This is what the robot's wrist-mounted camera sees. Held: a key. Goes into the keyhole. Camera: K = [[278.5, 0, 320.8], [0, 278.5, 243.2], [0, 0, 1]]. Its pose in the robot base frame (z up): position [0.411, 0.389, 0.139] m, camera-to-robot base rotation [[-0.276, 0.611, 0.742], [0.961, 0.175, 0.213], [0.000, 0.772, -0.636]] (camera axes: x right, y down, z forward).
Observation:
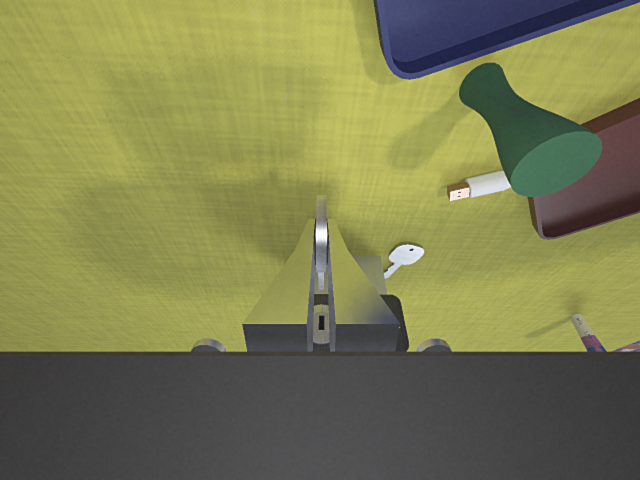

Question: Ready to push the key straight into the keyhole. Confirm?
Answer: Yes. It's lined up and straight, so push it straight in.

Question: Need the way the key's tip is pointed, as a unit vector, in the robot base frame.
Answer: [0.96, 0.27, 0.00]

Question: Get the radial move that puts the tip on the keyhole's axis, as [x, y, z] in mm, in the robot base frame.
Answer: [-0.1, 0.2, 0.1]

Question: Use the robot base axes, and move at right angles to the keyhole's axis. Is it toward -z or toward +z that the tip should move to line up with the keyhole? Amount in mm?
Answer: 0 mm

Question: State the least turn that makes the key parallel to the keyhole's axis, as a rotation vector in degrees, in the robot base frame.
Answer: [0, 0, 0]

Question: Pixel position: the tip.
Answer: [321, 287]

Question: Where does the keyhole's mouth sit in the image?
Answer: [321, 322]

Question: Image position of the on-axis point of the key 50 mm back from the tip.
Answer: [321, 216]

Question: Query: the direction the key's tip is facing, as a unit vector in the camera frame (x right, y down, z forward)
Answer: [0.00, 0.64, 0.77]

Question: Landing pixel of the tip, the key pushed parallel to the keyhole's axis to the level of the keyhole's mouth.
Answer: [321, 322]
